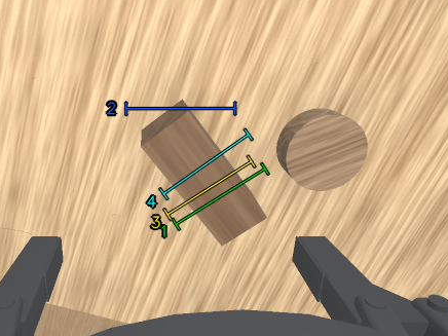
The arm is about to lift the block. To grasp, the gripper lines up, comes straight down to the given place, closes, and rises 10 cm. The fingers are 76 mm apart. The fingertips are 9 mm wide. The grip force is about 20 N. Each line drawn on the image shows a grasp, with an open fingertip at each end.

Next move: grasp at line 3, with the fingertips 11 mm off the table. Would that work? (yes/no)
yes
